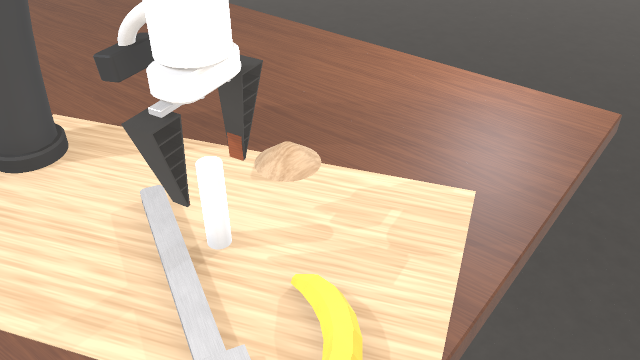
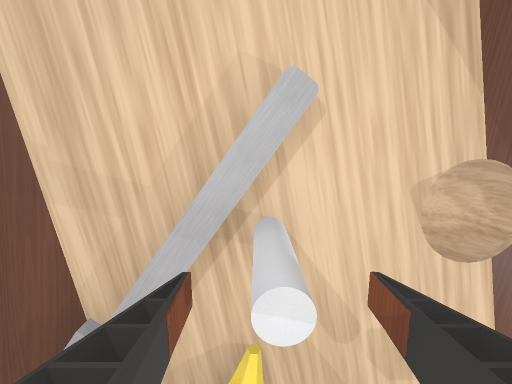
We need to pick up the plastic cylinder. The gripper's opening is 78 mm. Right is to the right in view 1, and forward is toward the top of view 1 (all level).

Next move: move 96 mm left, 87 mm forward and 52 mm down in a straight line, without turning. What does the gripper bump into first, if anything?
Nothing
